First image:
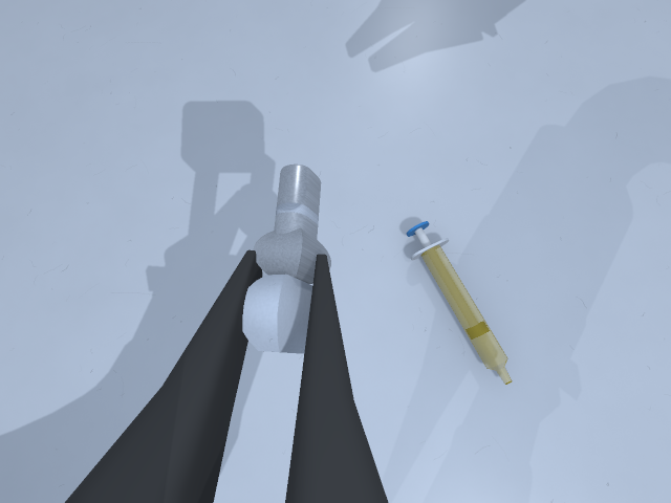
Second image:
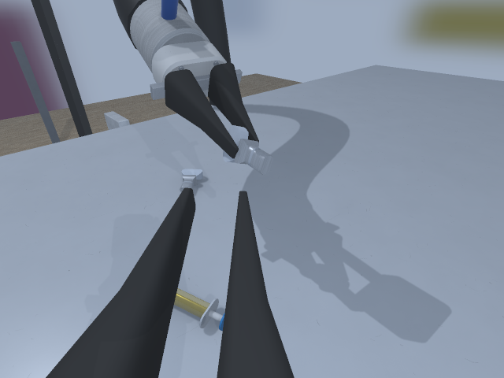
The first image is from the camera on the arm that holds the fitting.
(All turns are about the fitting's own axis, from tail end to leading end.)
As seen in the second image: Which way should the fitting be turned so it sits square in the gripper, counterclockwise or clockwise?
Counterclockwise
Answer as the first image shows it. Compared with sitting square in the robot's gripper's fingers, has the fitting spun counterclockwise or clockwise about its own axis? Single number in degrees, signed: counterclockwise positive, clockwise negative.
23
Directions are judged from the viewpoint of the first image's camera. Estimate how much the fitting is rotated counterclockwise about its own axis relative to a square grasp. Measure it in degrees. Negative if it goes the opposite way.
23
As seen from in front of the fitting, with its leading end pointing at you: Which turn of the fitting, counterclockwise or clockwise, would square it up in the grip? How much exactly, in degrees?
23° counterclockwise
